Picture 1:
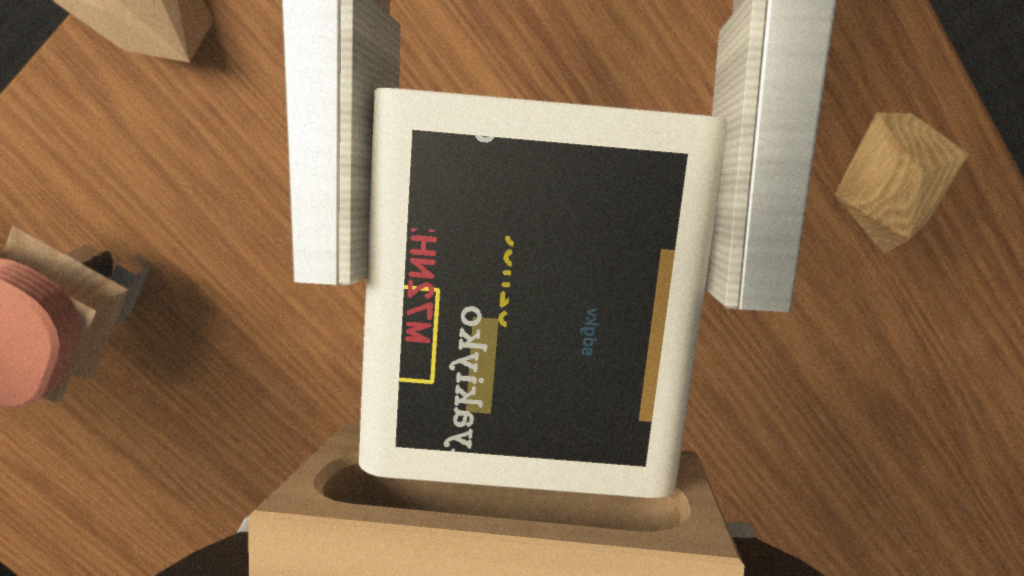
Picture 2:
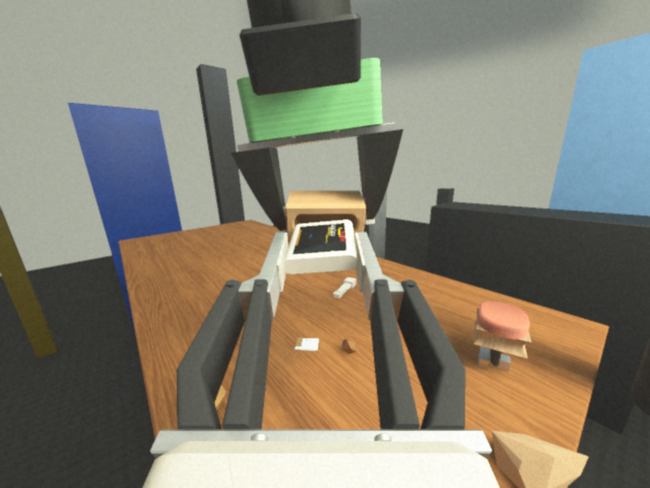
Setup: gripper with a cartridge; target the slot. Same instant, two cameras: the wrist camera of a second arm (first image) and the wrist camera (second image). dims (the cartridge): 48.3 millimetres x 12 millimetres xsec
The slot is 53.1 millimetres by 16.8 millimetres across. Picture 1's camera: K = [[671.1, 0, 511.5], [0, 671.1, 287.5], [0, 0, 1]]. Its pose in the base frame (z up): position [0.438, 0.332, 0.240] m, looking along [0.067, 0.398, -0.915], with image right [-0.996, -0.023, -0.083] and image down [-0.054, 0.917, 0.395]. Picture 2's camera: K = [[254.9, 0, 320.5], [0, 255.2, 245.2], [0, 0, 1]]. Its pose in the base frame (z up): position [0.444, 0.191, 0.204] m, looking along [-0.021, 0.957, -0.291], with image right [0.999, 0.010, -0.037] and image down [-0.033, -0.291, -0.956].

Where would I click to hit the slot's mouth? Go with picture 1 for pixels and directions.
x=499, y=486
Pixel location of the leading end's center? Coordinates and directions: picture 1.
x=517, y=469
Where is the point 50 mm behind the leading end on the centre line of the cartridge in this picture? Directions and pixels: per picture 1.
x=548, y=139
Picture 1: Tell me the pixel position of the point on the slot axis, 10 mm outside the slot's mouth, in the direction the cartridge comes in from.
x=502, y=422
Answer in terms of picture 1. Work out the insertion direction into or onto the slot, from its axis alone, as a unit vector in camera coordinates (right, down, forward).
[-0.04, 0.99, 0.14]
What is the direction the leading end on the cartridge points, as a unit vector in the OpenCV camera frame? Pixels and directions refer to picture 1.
[-0.08, 0.98, 0.20]
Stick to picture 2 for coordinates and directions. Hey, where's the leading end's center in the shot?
x=323, y=228
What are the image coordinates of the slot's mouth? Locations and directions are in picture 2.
x=326, y=223
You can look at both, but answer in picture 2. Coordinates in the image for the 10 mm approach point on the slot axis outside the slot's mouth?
x=326, y=229
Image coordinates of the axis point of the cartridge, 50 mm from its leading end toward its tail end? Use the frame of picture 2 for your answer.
x=320, y=260
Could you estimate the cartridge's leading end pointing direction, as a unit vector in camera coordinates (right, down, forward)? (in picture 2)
[0.05, -0.49, 0.87]
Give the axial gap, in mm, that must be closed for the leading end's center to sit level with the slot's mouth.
1.3 mm
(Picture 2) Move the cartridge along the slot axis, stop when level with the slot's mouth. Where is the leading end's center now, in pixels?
x=323, y=227
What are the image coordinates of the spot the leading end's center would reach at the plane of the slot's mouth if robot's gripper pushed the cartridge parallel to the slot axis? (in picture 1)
x=517, y=477
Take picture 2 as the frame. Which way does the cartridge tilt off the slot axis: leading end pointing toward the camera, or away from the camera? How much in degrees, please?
Away, 3°
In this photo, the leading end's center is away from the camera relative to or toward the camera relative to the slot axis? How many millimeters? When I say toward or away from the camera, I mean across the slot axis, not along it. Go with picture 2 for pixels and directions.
Away, 3.6 mm
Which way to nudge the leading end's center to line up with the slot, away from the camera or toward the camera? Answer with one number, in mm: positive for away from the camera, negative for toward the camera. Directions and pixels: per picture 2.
-3.6
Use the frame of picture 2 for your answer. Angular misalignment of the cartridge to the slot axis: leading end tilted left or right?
Right
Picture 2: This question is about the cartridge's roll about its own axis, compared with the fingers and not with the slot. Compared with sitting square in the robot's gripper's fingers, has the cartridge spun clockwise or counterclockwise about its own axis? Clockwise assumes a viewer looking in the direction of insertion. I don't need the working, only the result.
Counterclockwise
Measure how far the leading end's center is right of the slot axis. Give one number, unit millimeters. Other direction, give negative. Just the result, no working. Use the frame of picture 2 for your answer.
-2.4
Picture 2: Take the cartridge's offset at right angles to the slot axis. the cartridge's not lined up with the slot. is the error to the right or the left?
to the left
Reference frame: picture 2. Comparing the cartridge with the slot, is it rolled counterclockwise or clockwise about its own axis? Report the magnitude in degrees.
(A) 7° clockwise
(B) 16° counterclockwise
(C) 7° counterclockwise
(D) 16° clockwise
C
